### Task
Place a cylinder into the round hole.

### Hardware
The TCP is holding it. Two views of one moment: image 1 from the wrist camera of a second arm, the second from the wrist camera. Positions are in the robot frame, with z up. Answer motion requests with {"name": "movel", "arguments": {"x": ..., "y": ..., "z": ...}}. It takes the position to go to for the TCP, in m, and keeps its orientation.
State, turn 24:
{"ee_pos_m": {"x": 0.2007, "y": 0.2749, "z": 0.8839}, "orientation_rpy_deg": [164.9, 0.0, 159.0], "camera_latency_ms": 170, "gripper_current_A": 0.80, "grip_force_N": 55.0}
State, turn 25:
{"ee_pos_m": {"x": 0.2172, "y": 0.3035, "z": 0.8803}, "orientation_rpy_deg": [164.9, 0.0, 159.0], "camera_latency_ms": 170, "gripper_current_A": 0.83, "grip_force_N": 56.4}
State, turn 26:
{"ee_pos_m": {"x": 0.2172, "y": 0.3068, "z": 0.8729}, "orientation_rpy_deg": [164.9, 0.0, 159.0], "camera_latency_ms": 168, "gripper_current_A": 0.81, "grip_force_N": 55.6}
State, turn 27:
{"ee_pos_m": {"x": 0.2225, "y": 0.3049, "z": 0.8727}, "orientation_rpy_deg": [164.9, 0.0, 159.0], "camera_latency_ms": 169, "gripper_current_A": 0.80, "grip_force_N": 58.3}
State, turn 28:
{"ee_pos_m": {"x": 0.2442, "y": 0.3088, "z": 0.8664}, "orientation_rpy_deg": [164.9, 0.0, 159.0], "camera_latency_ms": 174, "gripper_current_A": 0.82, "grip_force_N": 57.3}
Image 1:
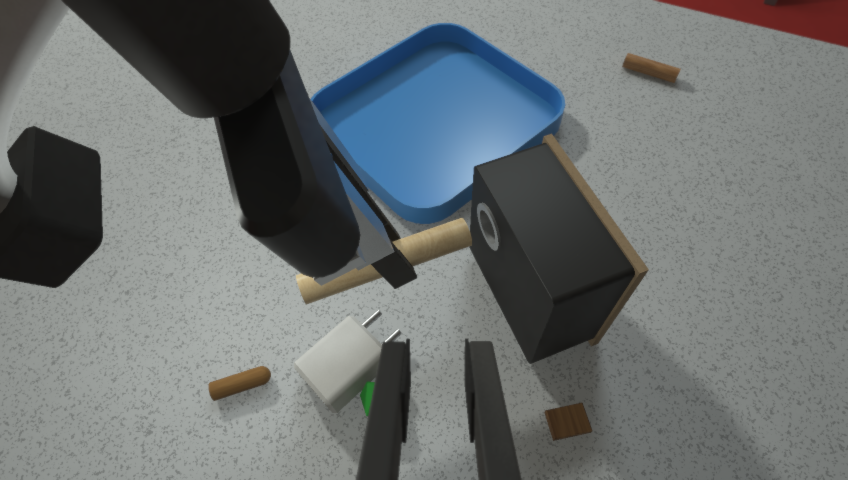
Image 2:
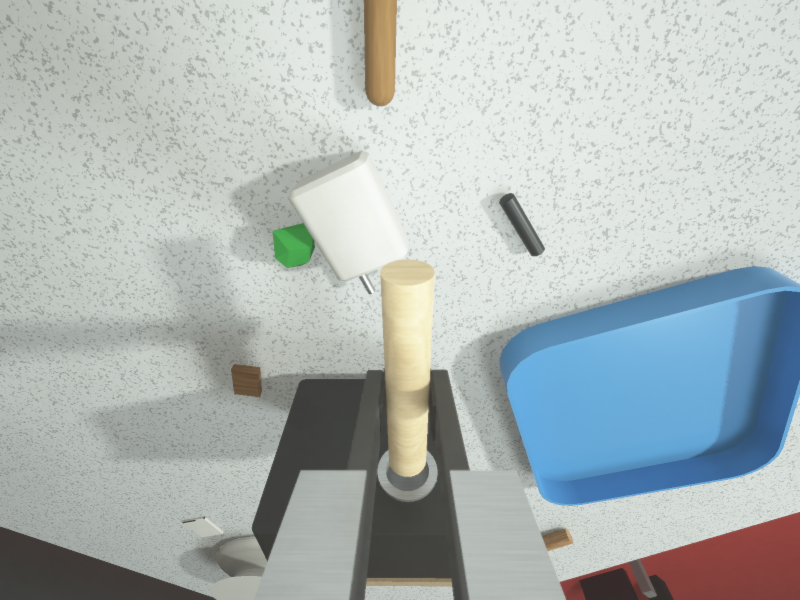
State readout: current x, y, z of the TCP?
{"x": 0.2442, "y": 0.3088, "z": 0.8664}
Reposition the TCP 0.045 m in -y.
{"name": "movel", "arguments": {"x": 0.2442, "y": 0.2638, "z": 0.8664}}
